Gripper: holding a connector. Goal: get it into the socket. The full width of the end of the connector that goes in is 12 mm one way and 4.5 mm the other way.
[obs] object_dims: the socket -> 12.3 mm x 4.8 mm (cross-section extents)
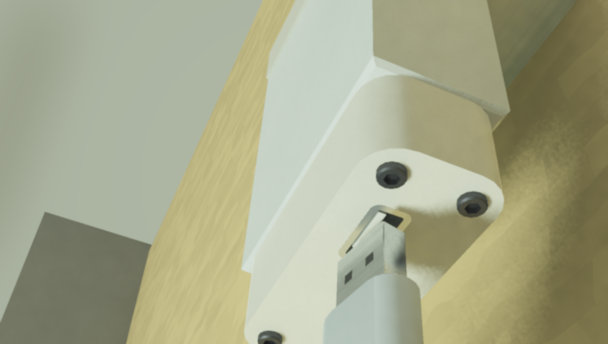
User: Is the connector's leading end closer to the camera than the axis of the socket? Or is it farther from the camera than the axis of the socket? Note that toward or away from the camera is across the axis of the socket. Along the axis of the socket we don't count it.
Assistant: Closer

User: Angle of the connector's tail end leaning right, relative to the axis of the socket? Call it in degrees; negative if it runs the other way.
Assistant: 0

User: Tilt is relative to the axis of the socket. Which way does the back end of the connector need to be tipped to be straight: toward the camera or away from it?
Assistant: The back end needs to be tipped away from the camera.

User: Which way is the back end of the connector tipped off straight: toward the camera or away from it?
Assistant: The back end is tipped toward the camera.

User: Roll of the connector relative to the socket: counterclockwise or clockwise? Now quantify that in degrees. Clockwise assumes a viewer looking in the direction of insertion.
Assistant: Clockwise, 11 degrees

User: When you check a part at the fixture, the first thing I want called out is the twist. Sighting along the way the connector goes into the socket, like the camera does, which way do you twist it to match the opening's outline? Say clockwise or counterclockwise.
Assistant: counterclockwise

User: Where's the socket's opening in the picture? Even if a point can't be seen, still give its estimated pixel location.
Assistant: (373, 236)

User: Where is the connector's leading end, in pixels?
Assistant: (370, 247)

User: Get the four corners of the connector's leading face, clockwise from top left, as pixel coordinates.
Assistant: (336, 261), (382, 219), (405, 232), (358, 273)

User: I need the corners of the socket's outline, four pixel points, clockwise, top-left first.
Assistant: (378, 208), (404, 218), (369, 262), (344, 253)

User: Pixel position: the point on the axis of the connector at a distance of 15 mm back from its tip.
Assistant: (370, 322)

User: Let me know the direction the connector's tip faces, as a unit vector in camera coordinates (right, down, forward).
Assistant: [0.06, -0.66, 0.75]

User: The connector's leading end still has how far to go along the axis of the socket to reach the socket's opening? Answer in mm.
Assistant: 4.4 mm

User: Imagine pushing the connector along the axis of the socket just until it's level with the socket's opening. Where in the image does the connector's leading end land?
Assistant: (370, 226)

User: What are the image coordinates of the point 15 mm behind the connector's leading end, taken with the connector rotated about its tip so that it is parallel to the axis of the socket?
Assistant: (371, 326)

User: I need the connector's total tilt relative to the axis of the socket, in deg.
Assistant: 3 degrees
